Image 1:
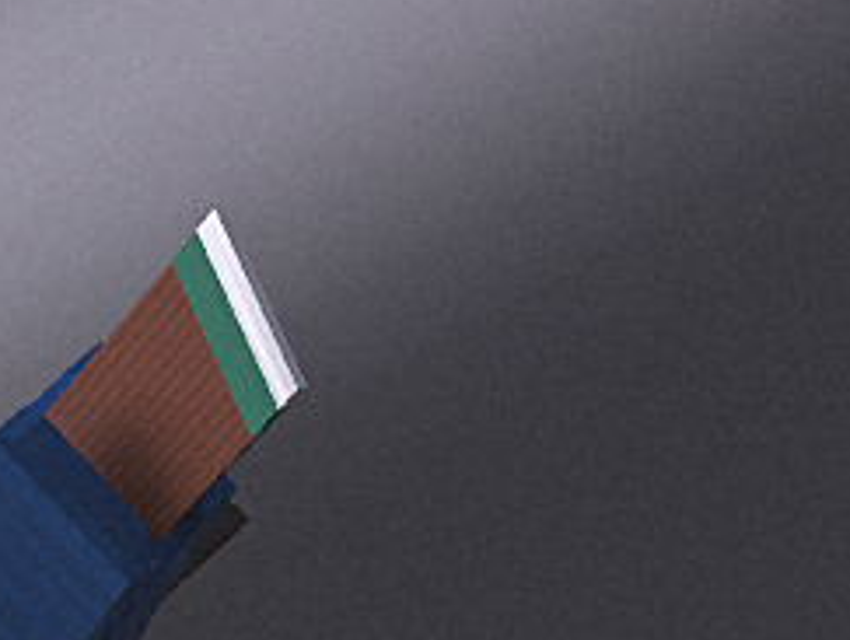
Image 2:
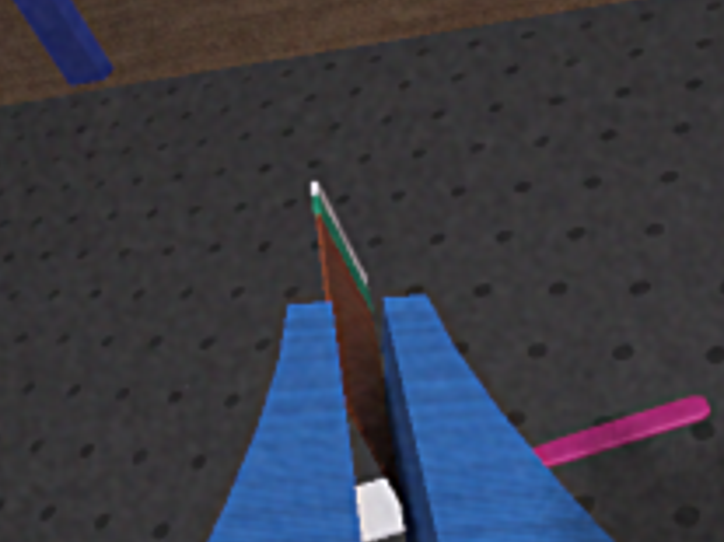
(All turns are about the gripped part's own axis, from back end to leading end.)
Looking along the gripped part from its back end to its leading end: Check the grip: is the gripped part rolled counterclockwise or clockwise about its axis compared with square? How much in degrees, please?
21.6 degrees counterclockwise
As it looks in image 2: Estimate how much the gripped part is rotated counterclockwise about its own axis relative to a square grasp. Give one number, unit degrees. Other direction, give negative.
21.6
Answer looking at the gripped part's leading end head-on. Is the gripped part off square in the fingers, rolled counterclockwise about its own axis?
no
